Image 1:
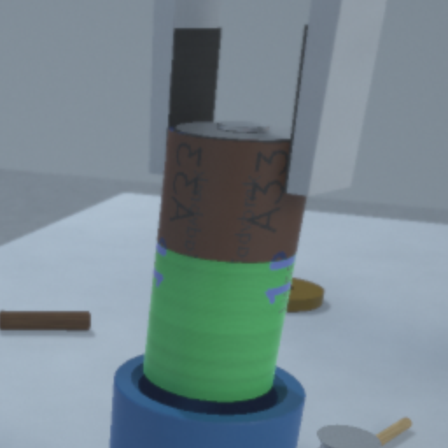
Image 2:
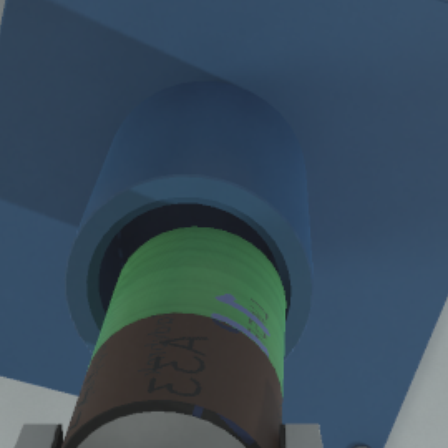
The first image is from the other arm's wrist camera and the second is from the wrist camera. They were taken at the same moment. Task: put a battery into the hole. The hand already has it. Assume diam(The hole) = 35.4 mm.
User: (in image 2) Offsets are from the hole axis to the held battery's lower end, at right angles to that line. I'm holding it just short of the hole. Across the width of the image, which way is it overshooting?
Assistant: To the right.
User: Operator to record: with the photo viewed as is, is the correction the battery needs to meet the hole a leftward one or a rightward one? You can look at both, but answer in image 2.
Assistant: Leftward
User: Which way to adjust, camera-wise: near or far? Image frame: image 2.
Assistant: Near.
